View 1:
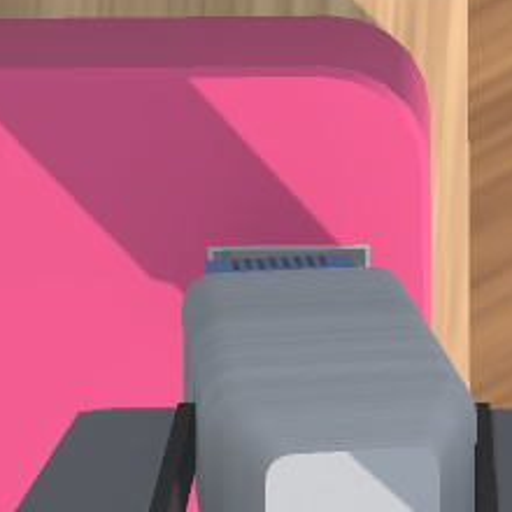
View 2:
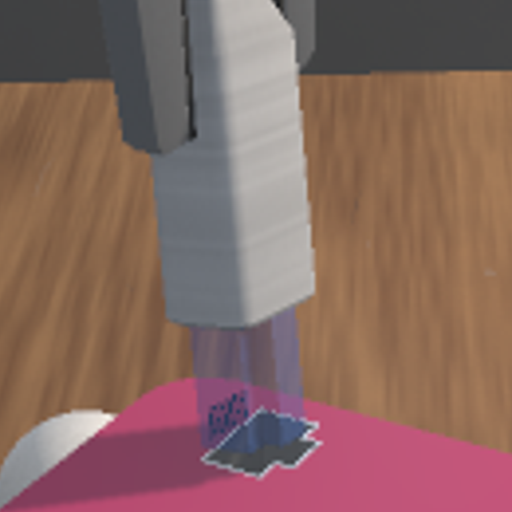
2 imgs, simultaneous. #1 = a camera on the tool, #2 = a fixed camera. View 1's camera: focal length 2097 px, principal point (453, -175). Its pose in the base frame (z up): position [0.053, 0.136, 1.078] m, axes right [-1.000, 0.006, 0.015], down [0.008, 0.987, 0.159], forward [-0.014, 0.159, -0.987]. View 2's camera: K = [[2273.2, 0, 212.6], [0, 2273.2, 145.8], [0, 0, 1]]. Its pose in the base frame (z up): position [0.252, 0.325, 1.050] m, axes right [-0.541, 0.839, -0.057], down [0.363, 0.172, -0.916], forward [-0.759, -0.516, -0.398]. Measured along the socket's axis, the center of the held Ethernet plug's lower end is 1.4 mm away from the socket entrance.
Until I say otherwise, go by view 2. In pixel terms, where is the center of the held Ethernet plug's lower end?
(253, 435)
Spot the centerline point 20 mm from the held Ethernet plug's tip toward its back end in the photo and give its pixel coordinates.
(238, 266)
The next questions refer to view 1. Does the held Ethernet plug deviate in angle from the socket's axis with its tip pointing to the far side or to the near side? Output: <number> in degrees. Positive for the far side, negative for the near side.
10
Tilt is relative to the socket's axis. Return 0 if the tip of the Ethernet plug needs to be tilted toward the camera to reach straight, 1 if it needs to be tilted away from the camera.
0
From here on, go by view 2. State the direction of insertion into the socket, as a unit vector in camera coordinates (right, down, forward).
[0.06, 0.92, 0.40]
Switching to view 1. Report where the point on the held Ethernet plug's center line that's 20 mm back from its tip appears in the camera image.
(300, 363)
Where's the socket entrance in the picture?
(290, 292)
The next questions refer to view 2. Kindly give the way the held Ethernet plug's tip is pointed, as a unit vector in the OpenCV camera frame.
[0.09, 0.98, 0.20]
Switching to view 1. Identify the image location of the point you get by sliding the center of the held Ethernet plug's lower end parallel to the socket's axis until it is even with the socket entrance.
(278, 290)
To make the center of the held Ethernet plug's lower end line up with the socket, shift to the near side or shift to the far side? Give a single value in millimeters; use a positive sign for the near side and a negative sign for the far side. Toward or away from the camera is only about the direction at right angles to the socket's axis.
0.0
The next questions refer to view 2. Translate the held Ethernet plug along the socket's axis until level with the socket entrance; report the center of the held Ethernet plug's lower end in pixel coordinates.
(254, 446)
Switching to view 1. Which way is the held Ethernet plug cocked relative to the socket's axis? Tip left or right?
left
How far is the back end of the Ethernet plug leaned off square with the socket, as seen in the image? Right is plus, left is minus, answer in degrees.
7°
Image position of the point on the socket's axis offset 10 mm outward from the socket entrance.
(282, 341)
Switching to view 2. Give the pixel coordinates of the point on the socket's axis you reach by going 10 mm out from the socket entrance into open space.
(256, 366)
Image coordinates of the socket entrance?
(260, 442)
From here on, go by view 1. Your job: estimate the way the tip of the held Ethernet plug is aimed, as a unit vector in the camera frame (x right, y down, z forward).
[-0.17, -0.02, 0.99]
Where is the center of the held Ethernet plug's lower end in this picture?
(277, 297)
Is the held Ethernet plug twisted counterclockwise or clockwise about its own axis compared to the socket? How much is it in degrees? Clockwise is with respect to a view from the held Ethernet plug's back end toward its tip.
1° clockwise
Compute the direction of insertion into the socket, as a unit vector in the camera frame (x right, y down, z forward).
[-0.02, -0.16, 0.99]
